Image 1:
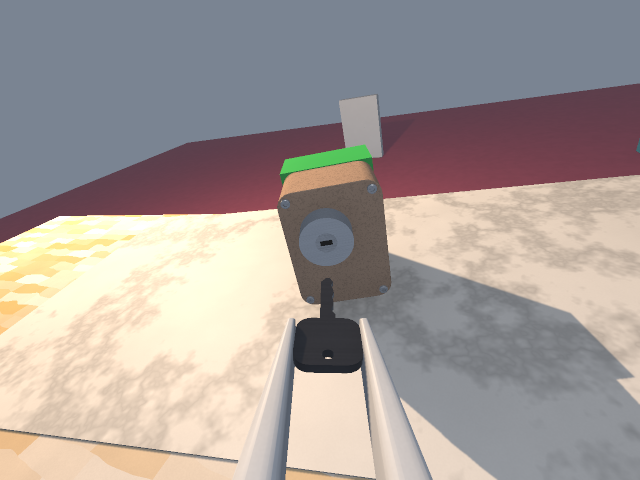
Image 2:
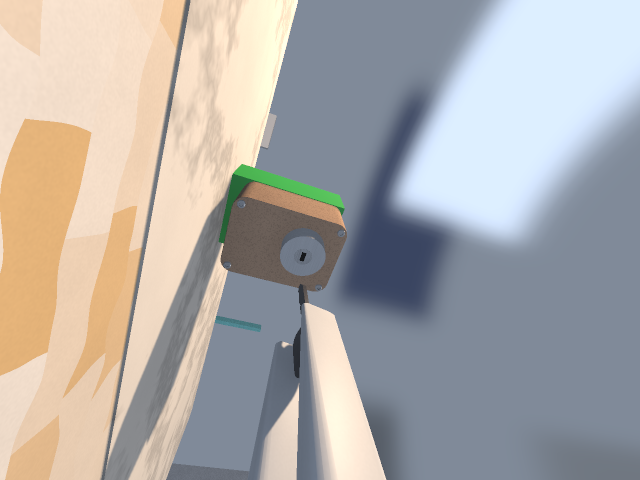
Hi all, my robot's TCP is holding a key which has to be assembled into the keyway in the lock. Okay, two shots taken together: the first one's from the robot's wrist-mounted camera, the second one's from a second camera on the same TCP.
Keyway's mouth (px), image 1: (326, 243)
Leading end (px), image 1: (327, 280)
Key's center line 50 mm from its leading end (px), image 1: (327, 364)
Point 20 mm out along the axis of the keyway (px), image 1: (327, 263)
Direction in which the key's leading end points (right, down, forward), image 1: [0.02, -0.41, 0.91]
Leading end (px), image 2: (301, 285)
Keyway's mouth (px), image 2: (302, 256)
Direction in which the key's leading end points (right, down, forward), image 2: [-0.14, -0.47, 0.87]
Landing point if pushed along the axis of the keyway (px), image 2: (301, 256)
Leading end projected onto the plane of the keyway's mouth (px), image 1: (326, 244)

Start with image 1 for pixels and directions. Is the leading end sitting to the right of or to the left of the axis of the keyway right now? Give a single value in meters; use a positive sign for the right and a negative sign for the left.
0.0001

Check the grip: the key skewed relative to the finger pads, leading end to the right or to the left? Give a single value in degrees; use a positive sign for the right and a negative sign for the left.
1

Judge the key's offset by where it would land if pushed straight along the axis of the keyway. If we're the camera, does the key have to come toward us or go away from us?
toward us

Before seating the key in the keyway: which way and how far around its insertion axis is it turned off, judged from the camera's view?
clockwise 11°

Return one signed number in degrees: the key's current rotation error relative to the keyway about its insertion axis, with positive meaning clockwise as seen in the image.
11

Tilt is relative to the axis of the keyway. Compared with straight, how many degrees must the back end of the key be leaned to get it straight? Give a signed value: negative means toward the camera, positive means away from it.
+5°

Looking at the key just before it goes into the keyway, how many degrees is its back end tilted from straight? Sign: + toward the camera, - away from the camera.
+5°
